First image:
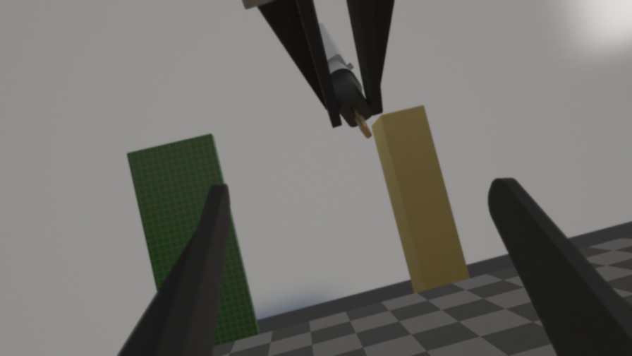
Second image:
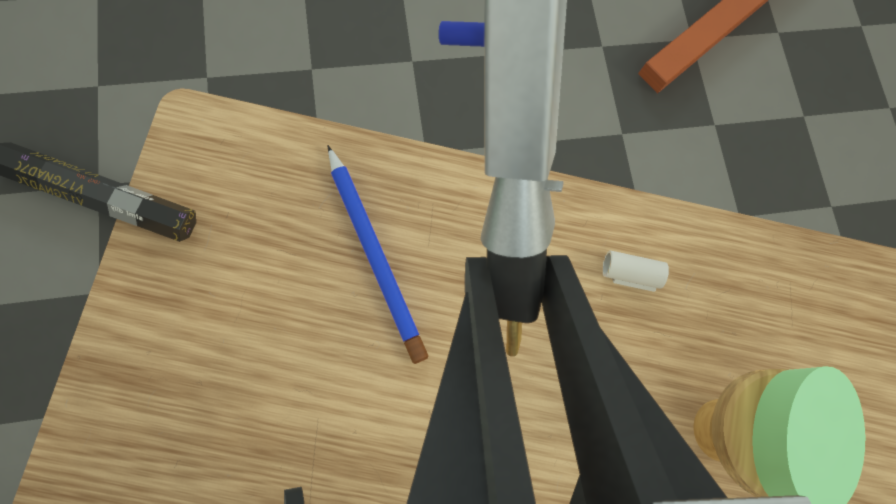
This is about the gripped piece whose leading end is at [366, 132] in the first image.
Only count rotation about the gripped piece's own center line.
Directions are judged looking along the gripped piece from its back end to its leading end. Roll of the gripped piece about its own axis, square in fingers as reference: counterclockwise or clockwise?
clockwise

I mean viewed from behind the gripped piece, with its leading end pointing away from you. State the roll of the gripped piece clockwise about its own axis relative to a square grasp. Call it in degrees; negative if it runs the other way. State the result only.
18.6

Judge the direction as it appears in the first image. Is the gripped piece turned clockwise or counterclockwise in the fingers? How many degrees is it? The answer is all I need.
counterclockwise, 18.6°
